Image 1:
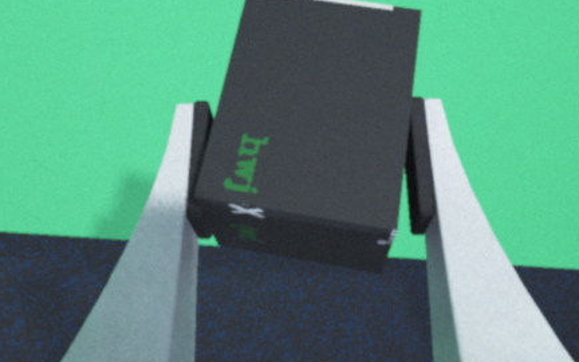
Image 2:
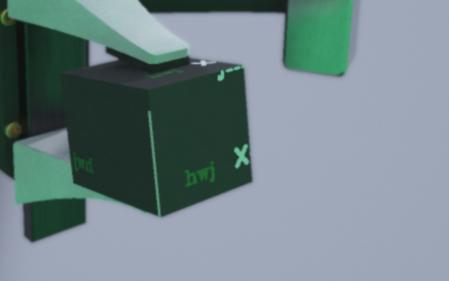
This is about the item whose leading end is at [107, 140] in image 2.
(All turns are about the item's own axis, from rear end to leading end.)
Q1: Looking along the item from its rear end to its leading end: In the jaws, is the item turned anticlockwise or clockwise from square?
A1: clockwise
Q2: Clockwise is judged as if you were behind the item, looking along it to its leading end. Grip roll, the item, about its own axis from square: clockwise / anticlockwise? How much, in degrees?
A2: clockwise, 11°
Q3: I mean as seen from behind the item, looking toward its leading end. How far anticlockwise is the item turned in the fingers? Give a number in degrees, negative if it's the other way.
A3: -11
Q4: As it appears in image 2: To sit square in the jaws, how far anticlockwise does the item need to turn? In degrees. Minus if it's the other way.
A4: -11
